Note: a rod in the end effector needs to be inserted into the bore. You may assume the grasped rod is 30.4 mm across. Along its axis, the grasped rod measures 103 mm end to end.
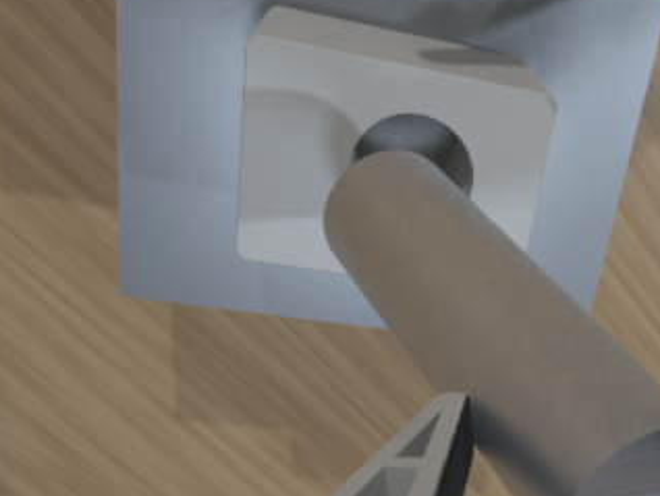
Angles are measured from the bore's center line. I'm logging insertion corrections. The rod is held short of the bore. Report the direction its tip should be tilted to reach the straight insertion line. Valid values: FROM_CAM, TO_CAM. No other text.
FROM_CAM
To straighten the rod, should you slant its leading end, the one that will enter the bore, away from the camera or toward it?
away
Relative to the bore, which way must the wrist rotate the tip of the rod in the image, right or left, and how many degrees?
Right, 19 degrees
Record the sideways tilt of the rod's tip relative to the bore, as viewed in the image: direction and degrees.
Left, 19°
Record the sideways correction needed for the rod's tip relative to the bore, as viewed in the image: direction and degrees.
Right, 19°
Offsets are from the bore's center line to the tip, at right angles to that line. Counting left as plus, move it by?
-6 mm
